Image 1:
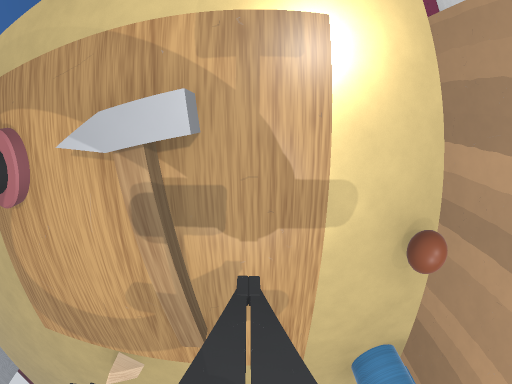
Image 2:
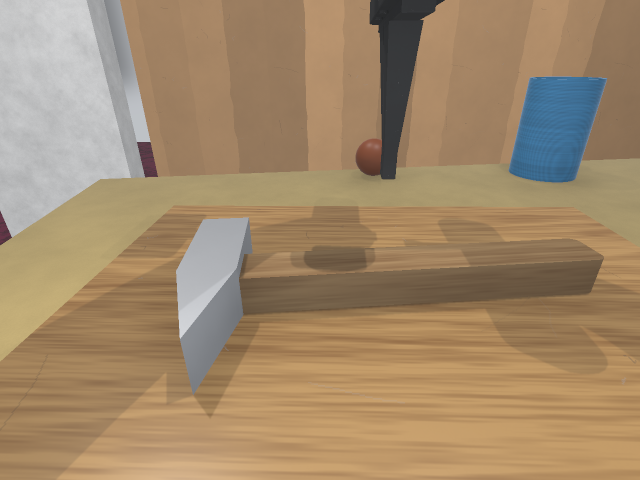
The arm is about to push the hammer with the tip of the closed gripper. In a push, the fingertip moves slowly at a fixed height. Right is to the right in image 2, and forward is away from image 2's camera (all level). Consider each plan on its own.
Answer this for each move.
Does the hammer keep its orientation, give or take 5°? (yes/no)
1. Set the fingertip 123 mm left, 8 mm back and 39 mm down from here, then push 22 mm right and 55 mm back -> yes
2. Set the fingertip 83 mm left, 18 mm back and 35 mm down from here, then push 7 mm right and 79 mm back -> no
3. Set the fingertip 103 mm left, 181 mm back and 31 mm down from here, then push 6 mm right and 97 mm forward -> yes
